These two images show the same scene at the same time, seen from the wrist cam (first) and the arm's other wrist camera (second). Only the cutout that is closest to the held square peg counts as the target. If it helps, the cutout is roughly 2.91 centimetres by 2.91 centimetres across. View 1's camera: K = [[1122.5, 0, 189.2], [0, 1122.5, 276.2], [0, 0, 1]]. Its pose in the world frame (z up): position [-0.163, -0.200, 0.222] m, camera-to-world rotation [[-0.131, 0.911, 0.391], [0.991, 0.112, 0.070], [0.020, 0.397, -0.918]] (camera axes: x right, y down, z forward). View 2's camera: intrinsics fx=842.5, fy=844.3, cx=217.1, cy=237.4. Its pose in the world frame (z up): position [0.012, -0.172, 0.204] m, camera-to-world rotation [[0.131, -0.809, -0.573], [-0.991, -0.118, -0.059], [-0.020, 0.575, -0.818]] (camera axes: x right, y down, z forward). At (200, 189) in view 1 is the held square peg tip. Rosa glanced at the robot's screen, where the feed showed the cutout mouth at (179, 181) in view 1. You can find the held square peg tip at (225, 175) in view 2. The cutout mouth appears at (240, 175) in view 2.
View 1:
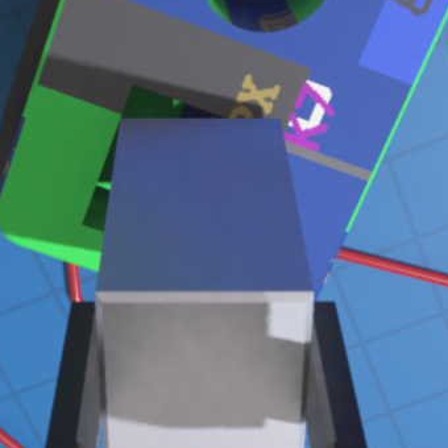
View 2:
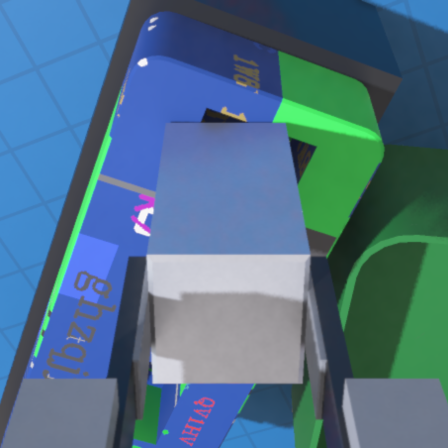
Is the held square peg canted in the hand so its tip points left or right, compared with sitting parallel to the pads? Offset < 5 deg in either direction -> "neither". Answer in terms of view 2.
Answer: neither
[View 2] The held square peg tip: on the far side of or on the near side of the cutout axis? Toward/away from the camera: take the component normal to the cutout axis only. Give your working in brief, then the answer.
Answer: View 2: tip at (225, 175), cutout at (240, 175)
View 1: tip at (200, 189), cutout at (179, 181)
Let g be the gap along the axis, d the offset away from view 2's camera, and s the offset to the right in view 2
s ≈ -3.8 mm
In view 2 it looks 0.1 mm out along the axis: 0.51 g + 0.86 d + 0.01 s = 0.1
In view 1 it looks 1.5 mm out along the axis: 0.32 g - 0.95 d - 0.03 s = 1.5
Solving: g = 1.7 mm, d = -0.9 mm
So: near side
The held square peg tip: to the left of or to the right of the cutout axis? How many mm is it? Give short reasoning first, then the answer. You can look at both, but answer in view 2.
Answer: Tip at (225, 175), cutout at (240, 175)
Gap along the axis ≈ 1.8 mm
Pushed straight in, it lands at (225, 172)
Its miss has a component of 15.1 px left
Scale that way ≈ 3.96 px/mm
Offset = 15.1 / 3.96 = 3.8 mm
So: 3.8 mm left
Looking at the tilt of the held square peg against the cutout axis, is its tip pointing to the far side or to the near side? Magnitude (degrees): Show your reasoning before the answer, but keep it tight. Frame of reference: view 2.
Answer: If it were straight, the held square peg would be seen about 31° from end-on
It's seen about 25° from end-on
Its tail end leans 31 - 25 = 6° to the near side, so its tip points to the far side
So: 6 deg to the far side
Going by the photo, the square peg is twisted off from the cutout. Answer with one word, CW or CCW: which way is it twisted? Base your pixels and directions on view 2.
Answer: CCW
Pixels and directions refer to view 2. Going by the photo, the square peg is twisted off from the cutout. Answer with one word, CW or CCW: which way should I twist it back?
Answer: CW
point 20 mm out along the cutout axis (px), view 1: (180, 219)
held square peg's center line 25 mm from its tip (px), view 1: (201, 251)
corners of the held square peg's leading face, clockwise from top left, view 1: (126, 121), (274, 121), (269, 252), (130, 252)
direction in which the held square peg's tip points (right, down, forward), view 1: [0.00, -0.49, 0.87]
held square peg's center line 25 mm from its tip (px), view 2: (226, 223)
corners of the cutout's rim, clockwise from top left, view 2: (206, 107), (317, 146), (271, 236), (167, 202)
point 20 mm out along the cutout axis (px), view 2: (240, 219)
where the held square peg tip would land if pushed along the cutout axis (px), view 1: (199, 186)
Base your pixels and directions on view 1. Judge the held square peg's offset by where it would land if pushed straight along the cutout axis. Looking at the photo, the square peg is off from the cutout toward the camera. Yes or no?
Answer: No
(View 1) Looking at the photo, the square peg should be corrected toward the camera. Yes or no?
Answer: Yes
